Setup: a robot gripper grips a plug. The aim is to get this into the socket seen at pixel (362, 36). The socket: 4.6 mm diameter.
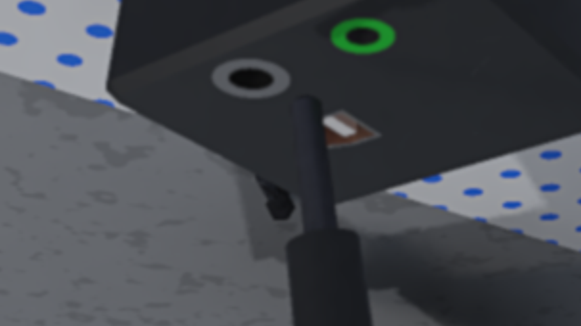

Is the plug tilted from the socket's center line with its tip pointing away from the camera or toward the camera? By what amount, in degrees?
Away, 0.7°
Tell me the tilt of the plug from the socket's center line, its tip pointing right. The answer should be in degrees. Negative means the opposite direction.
-8.3
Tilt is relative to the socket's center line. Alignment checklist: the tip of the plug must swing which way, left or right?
right
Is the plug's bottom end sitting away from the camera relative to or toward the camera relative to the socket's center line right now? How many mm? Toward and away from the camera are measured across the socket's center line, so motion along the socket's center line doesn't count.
Away, 2.8 mm
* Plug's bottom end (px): [304, 100]
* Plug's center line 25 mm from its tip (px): [330, 306]
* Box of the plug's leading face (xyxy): [293, 95, 316, 106]
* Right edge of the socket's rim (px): [381, 36]
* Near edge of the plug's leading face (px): [304, 95]
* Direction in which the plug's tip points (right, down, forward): [-0.15, -0.78, 0.61]
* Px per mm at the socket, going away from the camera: 4.2
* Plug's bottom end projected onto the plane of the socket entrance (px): [307, 47]
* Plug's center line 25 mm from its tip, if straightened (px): [296, 309]
